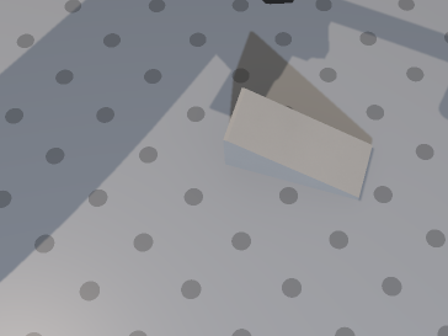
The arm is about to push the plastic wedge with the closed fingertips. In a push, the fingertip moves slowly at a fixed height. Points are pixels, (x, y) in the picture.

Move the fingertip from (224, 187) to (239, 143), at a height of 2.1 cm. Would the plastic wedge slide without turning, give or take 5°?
No
